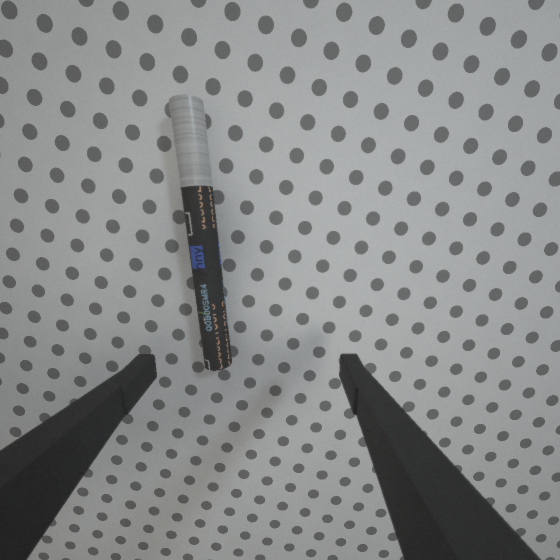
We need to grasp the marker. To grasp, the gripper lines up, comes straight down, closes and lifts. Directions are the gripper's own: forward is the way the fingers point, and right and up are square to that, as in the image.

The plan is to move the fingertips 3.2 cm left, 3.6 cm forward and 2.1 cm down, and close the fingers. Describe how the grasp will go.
It's held firmly, and lifts cleanly.
